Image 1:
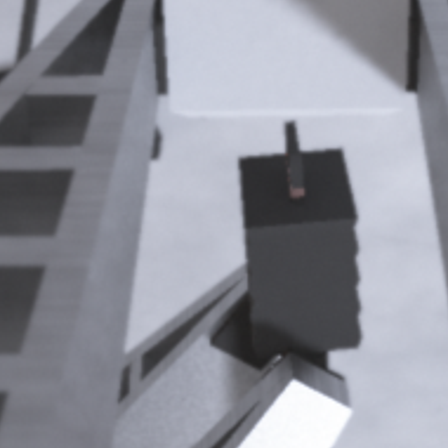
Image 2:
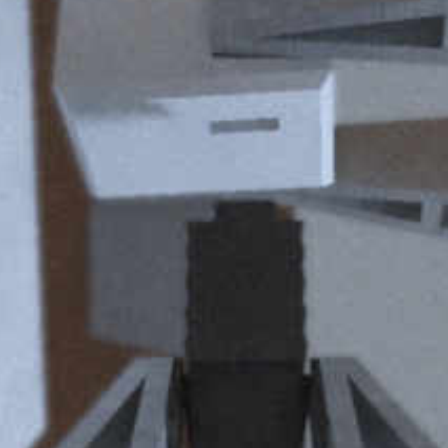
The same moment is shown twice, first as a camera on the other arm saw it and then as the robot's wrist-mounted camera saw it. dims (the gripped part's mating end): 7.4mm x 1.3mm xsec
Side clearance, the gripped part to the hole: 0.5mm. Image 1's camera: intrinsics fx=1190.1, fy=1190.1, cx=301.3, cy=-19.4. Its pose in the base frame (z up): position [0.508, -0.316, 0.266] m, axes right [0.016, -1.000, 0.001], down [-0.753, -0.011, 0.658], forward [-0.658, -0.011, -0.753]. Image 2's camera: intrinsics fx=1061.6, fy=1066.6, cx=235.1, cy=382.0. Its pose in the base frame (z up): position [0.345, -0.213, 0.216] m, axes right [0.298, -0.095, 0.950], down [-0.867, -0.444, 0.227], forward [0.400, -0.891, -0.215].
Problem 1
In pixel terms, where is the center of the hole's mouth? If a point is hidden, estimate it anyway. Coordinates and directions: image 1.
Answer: [251, 69]
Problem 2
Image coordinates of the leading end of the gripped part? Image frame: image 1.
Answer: [292, 137]
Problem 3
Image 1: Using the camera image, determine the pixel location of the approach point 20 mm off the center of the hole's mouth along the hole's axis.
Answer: [255, 234]
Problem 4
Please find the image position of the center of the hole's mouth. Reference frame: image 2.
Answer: [243, 125]
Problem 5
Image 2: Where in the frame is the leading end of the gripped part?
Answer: [245, 202]
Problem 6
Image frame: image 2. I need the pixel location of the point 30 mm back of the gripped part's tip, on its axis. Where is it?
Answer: [246, 439]
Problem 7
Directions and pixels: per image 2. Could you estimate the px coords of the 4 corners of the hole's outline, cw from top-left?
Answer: [207, 121], [278, 117], [279, 130], [209, 134]
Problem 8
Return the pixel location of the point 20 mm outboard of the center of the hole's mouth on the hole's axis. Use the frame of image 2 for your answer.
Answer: [244, 270]
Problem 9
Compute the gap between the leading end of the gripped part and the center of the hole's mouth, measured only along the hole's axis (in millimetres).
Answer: 8 mm
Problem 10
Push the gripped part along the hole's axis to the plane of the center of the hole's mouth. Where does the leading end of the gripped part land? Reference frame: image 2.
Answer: [244, 147]
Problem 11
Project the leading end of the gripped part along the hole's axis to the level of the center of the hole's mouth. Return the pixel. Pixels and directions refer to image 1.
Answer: [291, 67]
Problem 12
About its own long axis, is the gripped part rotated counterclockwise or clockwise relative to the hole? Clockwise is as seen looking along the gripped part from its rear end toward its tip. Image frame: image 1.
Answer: clockwise
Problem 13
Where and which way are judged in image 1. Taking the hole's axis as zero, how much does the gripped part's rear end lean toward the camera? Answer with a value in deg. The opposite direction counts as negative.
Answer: -0.1
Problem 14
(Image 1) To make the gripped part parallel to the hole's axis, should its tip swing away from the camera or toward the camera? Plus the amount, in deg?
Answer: away, 0.1°
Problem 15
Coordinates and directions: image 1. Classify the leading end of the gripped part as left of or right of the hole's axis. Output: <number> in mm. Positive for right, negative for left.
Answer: 4
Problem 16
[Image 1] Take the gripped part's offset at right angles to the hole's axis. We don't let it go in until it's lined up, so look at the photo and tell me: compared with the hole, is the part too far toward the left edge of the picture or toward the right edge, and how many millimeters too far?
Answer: Toward the right edge, 4 mm
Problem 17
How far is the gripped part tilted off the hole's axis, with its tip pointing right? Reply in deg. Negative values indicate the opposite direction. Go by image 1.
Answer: -2.5
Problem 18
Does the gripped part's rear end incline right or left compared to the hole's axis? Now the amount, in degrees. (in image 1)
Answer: right, 2.5°
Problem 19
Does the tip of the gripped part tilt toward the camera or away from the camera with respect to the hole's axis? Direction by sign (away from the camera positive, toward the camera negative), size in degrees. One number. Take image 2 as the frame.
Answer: -2.5
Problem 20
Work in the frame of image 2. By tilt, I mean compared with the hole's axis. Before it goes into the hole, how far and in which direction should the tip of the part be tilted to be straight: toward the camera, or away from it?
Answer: 2.5° away from the camera
